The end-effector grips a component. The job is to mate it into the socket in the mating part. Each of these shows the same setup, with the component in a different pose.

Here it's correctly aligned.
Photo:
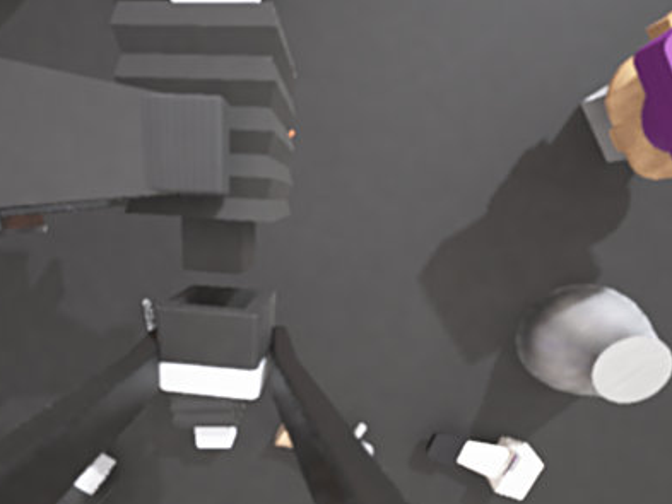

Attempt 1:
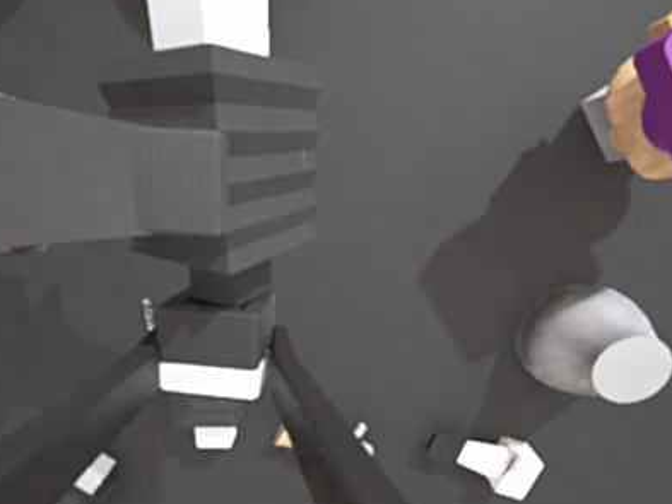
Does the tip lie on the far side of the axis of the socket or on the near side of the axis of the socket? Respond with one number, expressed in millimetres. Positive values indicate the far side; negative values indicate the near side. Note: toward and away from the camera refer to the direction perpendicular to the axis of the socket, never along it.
-1.0

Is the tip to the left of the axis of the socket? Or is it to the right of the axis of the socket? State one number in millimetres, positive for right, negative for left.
3.2

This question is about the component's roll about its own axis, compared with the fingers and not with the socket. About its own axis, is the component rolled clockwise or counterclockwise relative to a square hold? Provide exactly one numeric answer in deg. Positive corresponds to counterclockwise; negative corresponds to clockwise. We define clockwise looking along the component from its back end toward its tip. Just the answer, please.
-26

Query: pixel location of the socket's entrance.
(221, 297)

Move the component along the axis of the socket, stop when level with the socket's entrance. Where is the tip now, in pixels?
(232, 298)

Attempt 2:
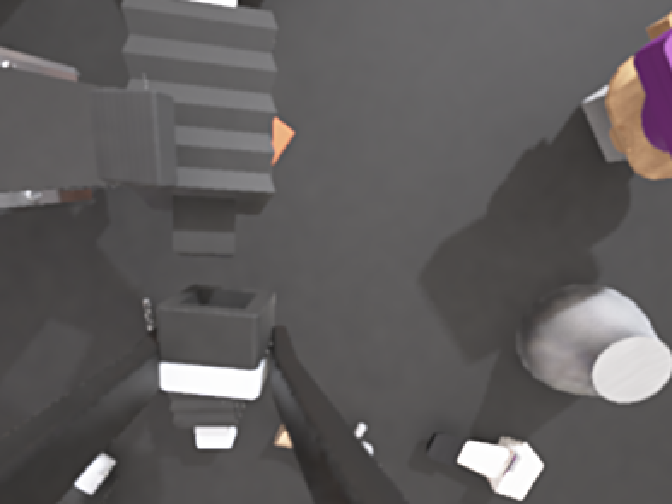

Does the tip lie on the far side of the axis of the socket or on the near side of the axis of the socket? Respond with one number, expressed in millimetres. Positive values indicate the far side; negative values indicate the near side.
2.5

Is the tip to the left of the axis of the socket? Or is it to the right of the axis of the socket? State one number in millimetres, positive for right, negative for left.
-4.2

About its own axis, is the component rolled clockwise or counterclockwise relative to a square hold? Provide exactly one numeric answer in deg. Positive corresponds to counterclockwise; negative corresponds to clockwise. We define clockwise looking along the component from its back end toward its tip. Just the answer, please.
30

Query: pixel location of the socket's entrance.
(221, 297)

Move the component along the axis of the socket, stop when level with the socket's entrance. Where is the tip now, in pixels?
(206, 295)

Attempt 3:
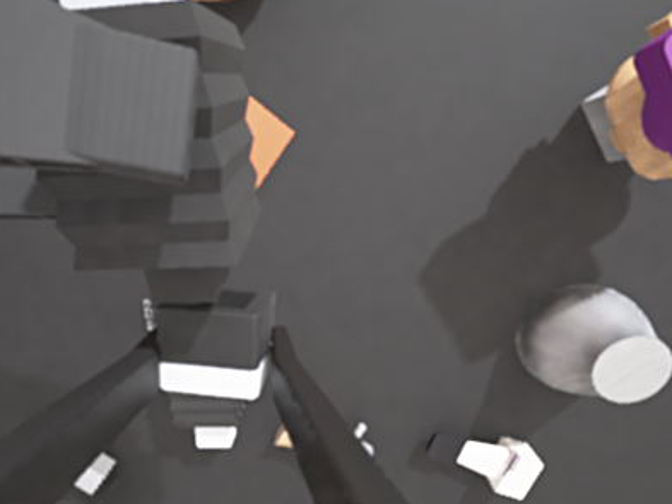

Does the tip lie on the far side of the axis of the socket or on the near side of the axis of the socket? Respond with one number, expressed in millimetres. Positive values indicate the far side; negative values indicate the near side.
-8.1

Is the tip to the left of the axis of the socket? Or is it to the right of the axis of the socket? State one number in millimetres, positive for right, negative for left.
-7.1

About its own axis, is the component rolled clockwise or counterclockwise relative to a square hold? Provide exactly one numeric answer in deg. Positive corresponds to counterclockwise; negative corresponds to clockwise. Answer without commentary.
-16

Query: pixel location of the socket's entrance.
(221, 297)

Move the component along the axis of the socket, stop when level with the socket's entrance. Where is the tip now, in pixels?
(195, 306)
